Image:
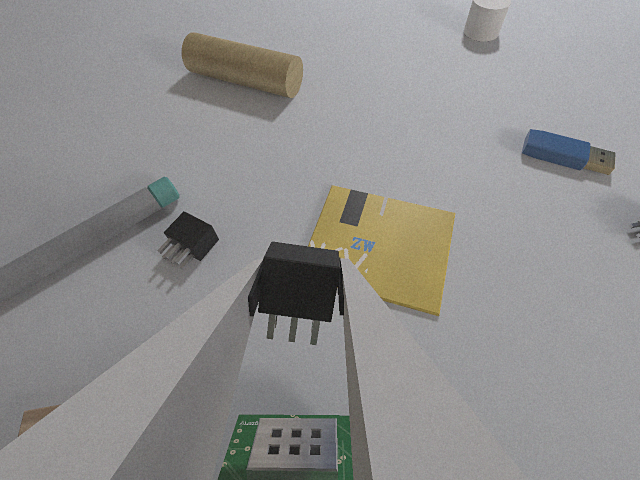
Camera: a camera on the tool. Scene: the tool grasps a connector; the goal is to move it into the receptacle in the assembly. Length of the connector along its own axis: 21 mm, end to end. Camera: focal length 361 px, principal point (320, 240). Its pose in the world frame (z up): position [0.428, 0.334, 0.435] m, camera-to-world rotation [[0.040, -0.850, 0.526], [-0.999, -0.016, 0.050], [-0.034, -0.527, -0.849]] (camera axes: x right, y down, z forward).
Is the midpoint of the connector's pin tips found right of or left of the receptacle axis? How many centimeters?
Right, 0.06 cm

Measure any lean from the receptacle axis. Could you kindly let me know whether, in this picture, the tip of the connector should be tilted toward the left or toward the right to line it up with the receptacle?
The tip should be tilted toward the right.

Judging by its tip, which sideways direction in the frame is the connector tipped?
Left

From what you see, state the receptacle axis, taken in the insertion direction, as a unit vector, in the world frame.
[-0.67, -0.02, -0.74]

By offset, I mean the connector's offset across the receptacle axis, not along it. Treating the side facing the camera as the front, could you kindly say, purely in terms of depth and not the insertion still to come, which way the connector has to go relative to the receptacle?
Toward the front

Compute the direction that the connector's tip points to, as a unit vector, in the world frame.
[-0.66, 0.14, -0.74]

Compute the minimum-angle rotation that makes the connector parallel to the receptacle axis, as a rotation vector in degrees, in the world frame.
[-7, 0, 6]

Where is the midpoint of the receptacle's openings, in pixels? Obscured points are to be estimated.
(295, 441)

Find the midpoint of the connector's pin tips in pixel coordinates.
(292, 334)

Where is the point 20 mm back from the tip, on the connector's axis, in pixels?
(303, 256)

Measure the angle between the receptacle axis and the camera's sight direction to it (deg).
45°

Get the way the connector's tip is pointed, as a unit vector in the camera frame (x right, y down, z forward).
[-0.14, 0.95, 0.29]

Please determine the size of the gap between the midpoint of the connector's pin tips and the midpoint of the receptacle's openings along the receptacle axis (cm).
2.77 cm

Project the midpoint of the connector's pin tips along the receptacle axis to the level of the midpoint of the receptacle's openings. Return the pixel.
(296, 428)
